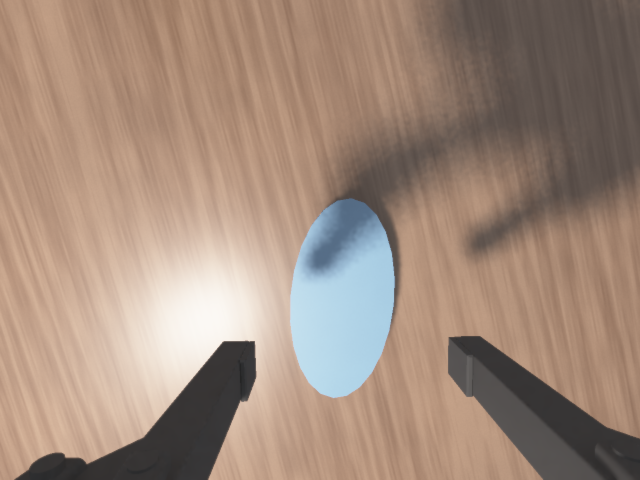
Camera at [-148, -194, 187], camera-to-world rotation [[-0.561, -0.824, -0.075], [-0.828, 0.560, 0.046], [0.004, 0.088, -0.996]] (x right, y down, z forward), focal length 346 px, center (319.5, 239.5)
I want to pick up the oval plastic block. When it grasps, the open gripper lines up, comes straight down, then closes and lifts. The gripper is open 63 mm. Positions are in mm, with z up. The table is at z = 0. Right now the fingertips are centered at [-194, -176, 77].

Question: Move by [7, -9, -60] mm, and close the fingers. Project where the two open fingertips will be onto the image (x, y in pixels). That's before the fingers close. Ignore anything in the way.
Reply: [283, 286] and [410, 283]

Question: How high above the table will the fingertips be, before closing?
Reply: 17 mm

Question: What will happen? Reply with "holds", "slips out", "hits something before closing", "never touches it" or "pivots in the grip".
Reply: never touches it
